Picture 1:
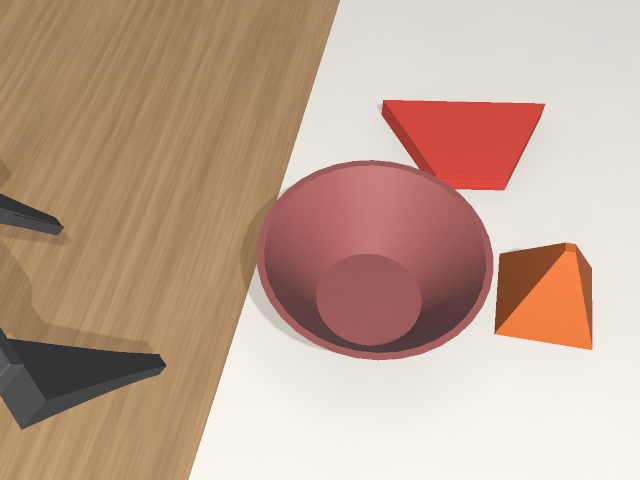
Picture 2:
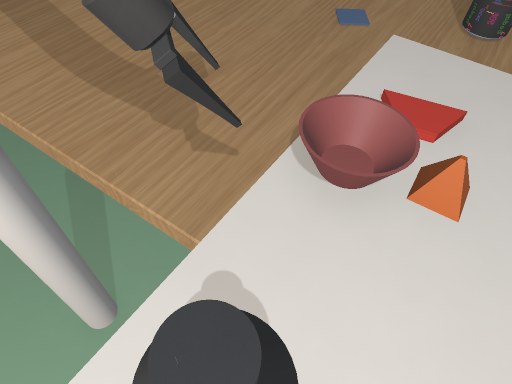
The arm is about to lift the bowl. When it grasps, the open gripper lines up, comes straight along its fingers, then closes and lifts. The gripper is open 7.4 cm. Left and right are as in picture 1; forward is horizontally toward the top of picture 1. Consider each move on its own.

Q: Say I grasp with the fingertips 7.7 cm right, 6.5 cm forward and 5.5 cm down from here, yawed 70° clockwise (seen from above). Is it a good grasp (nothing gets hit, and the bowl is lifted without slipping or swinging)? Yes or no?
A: No

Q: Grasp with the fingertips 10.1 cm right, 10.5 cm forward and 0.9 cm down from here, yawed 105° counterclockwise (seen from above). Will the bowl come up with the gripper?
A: No

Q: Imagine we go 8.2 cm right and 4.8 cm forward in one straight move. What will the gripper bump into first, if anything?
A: Nothing

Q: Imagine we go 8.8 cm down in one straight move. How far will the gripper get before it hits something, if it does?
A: About 8.2 cm
